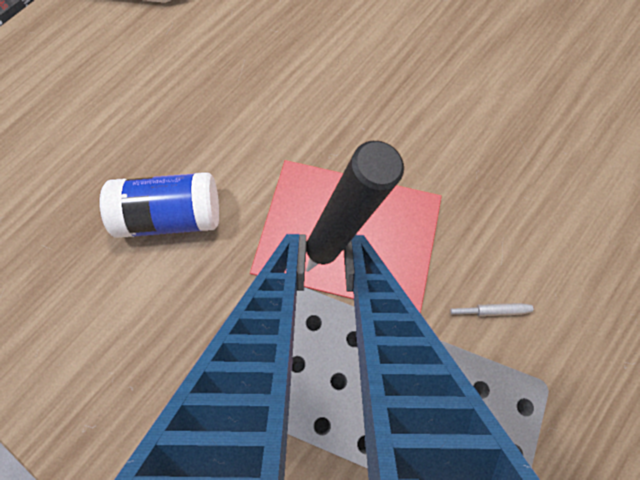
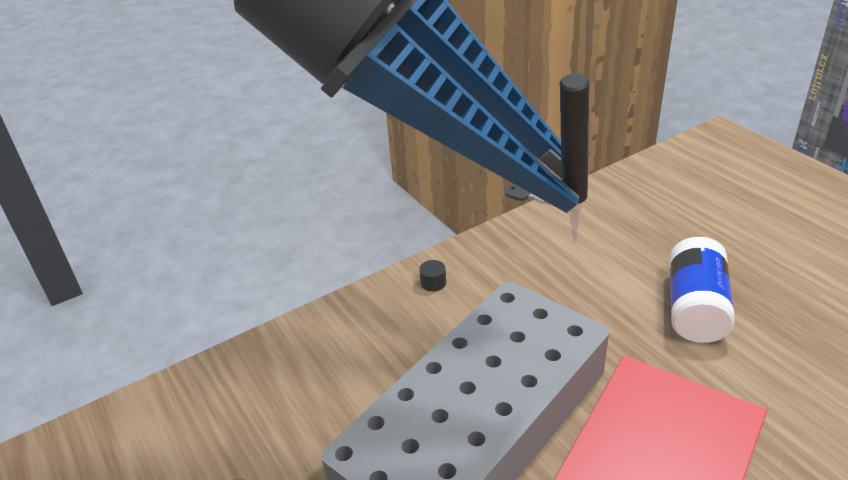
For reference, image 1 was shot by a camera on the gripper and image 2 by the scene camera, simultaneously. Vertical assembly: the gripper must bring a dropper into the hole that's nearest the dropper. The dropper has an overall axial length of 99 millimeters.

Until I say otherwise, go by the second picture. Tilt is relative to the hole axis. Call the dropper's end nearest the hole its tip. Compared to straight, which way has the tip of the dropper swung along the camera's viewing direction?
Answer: Away from the camera

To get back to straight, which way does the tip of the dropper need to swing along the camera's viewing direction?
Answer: Toward the camera

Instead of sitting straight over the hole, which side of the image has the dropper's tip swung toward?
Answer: Right

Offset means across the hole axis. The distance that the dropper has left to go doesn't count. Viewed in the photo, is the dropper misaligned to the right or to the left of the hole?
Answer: Right

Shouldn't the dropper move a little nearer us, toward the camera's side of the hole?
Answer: Yes
